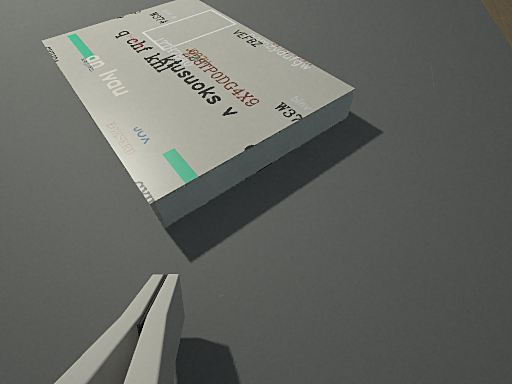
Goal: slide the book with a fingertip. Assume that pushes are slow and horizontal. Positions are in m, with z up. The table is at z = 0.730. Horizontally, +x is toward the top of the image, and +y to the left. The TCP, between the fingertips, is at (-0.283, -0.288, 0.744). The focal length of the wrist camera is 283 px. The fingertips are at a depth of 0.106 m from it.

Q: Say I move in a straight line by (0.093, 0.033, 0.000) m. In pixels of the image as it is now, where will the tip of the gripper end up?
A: (142, 132)

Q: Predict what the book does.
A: It slides, and turns clockwise by about 10° (seen from above).

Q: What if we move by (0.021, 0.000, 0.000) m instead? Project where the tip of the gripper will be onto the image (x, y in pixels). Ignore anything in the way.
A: (178, 245)
